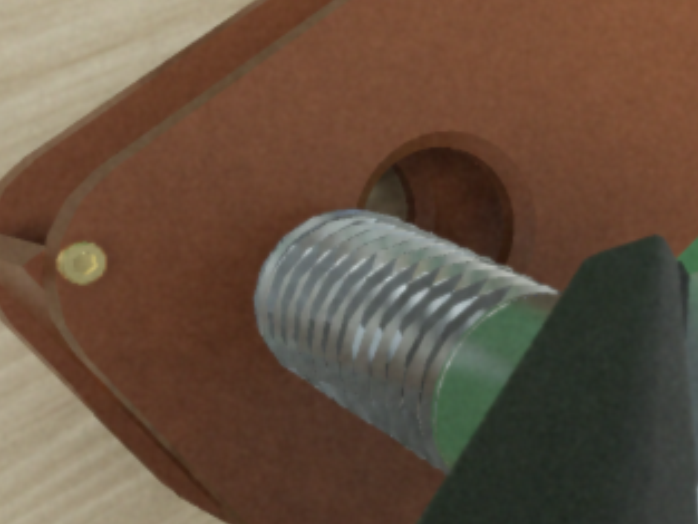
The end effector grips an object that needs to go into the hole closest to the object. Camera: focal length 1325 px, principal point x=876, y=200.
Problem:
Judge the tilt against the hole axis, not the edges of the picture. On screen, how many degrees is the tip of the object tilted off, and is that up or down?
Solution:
8°, up
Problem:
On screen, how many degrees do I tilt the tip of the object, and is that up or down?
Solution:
8°, down
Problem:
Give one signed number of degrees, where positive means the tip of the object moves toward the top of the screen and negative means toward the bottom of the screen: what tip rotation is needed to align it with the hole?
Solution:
-8
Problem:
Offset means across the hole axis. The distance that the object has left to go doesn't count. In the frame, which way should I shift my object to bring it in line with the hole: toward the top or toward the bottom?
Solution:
top
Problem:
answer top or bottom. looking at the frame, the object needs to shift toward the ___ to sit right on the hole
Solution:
top
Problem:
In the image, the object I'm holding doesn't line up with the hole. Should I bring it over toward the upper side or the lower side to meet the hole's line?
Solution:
upper
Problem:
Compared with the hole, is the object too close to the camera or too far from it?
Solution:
Too close
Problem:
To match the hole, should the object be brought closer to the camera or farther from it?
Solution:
Farther
